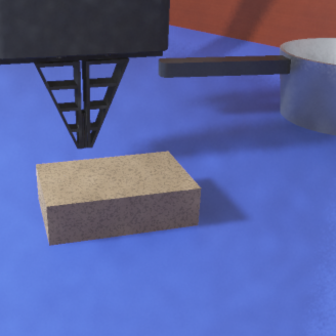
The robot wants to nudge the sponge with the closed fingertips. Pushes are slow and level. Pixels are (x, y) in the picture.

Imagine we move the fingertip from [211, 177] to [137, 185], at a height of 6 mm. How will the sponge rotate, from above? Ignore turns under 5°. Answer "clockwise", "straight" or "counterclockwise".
counterclockwise
